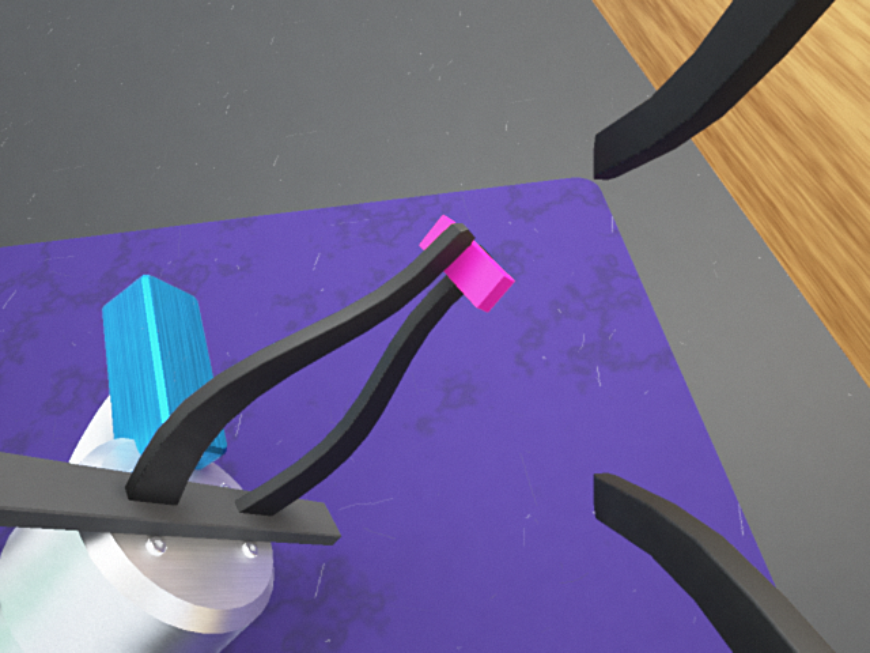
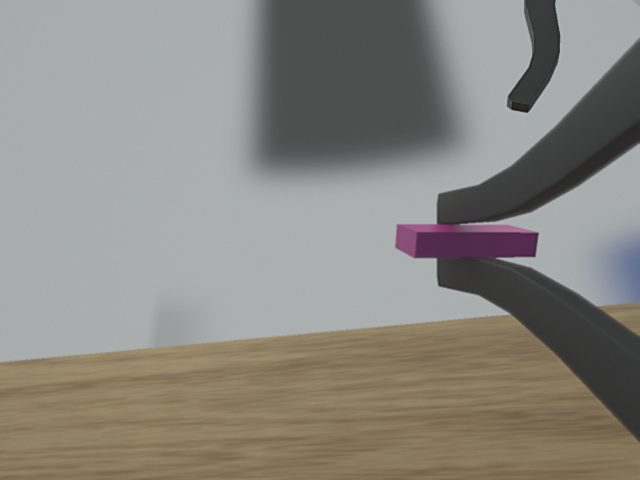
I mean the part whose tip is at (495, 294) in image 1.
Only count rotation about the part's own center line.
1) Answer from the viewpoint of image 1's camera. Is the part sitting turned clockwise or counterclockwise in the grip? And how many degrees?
counterclockwise, 10.9°
